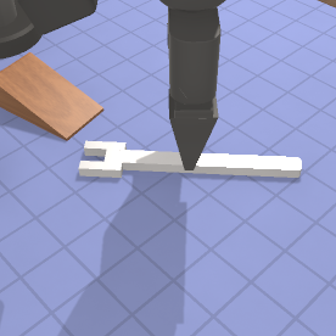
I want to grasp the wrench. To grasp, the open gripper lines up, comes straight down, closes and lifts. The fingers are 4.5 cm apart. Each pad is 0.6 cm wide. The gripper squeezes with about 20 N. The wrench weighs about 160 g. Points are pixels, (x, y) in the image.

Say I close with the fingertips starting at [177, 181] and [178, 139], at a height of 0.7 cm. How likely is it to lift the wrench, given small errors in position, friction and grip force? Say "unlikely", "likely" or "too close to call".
too close to call
